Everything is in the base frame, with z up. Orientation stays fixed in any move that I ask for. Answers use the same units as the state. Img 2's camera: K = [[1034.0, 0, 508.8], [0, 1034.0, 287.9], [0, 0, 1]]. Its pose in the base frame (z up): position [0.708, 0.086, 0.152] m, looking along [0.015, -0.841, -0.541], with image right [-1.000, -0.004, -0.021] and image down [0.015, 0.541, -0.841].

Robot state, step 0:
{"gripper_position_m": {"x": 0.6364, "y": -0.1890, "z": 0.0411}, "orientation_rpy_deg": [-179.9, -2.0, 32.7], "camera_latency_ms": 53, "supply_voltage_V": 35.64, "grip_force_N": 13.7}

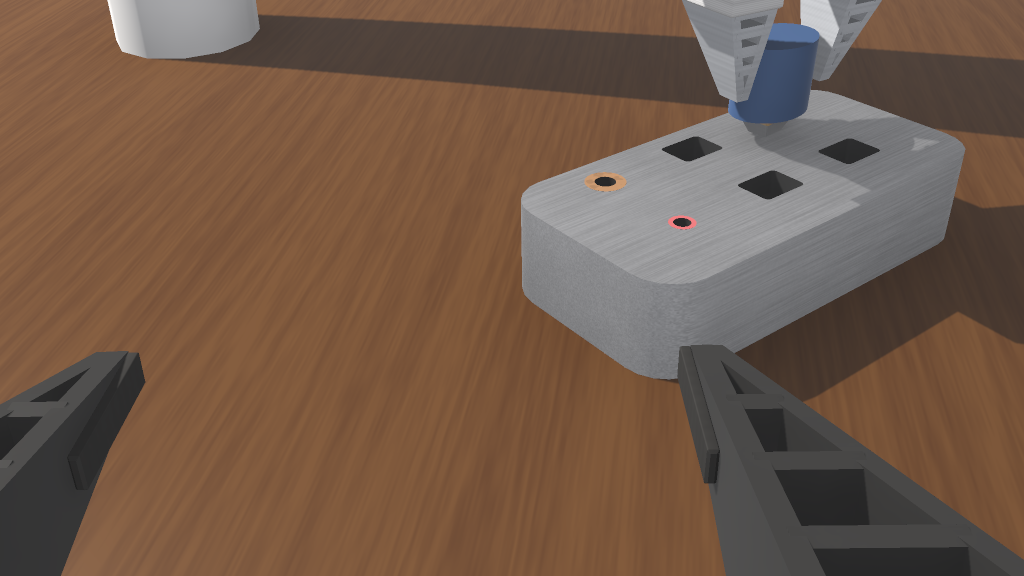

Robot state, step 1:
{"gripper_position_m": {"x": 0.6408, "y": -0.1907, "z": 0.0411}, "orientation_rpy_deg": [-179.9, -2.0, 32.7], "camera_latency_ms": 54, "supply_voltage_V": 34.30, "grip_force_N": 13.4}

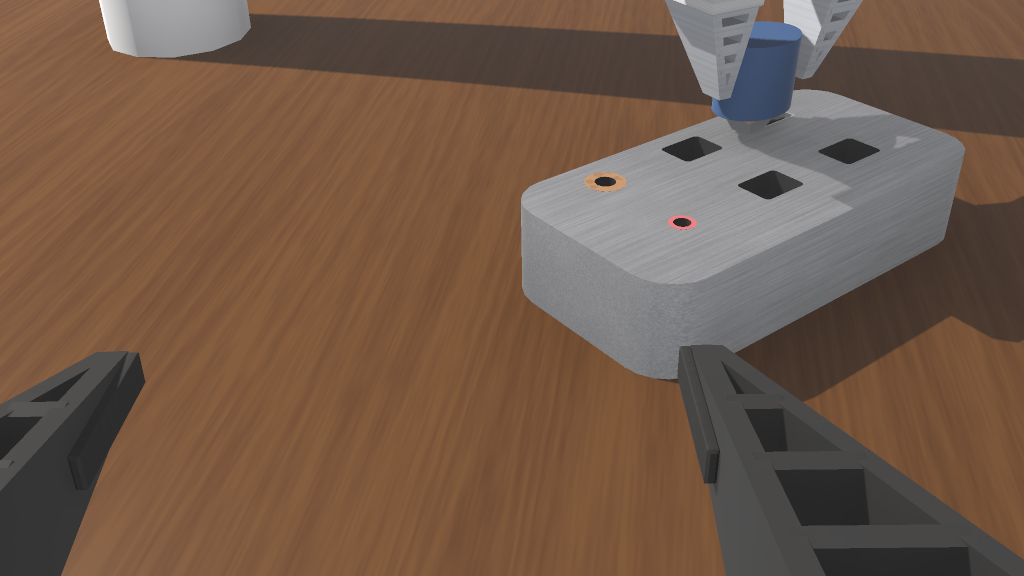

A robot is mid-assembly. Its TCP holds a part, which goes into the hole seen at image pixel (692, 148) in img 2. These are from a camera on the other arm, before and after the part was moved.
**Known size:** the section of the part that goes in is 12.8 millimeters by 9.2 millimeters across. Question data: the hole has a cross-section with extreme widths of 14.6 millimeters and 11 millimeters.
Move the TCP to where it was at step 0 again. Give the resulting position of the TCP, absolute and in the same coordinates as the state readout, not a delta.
{"x": 0.6364, "y": -0.1890, "z": 0.0411}
